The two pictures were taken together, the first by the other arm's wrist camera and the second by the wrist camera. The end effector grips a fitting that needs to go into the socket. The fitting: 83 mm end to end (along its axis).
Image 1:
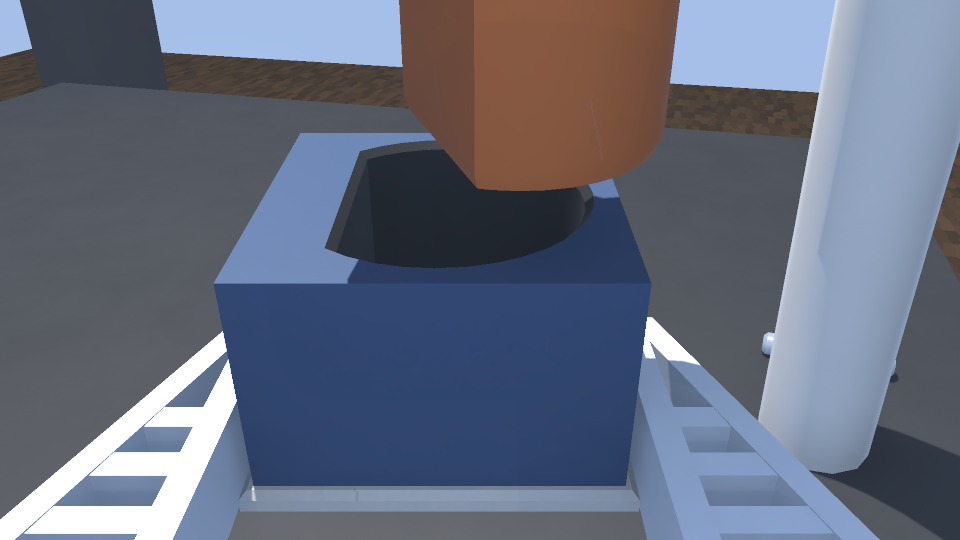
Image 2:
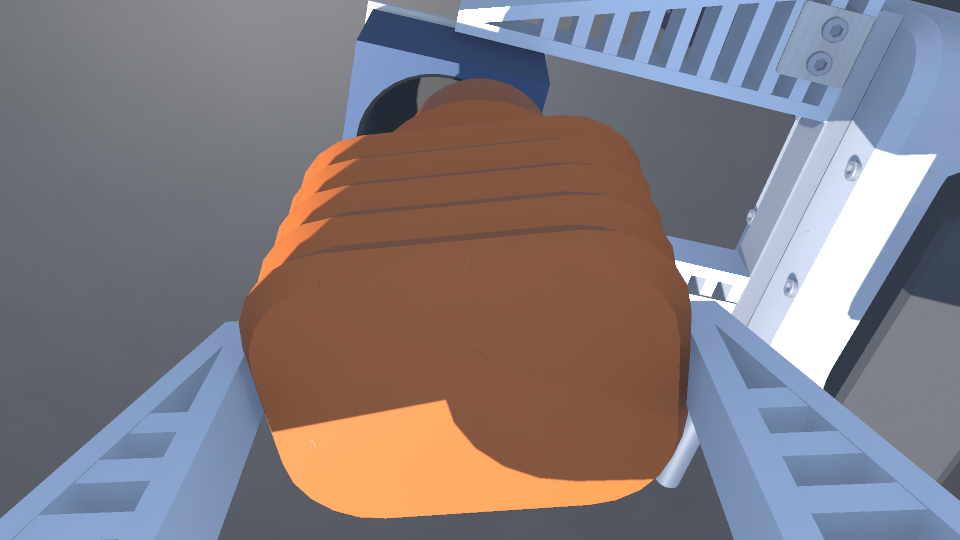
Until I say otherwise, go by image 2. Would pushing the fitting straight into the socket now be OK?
No. Roll the fitting 19° clockwise, as seen from its tail end. Move the fitting 9.6 mm to the left and 7.3 mm further from the camera. Then slide it straight in.
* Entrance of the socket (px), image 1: (441, 193)
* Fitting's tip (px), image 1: (514, 134)
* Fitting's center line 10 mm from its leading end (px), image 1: (516, 38)
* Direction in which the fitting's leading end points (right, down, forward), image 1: [0.00, 0.87, 0.50]
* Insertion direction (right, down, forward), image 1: [0.00, 0.87, 0.50]
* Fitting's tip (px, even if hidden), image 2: (479, 145)
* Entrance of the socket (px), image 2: (435, 151)
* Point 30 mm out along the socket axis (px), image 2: (426, 212)
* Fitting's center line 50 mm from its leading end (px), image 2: (474, 268)
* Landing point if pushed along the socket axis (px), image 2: (480, 127)
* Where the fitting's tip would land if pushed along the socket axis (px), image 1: (512, 225)
